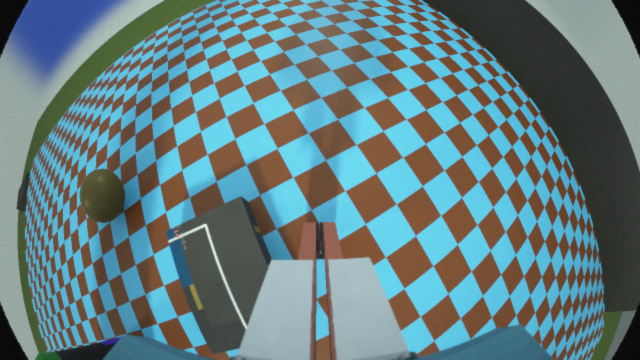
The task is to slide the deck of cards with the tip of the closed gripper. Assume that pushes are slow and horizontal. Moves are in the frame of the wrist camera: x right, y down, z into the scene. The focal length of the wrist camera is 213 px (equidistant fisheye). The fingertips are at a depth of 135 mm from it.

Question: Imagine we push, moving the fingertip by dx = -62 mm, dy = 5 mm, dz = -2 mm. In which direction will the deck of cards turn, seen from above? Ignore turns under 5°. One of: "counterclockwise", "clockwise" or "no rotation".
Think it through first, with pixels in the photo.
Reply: The push goes from (319, 230) to (229, 235).
In the photo, it goes mostly left.
The center of mass is at (227, 279).
The push's line passes above the center of mass.
Pushing left, above the center of mass, turns it counterclockwise.
Answer: counterclockwise

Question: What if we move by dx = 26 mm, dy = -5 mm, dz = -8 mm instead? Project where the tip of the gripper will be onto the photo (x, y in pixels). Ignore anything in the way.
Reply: (361, 225)

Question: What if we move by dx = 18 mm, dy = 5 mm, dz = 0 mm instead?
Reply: (347, 237)

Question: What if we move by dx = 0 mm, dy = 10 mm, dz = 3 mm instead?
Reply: (319, 244)
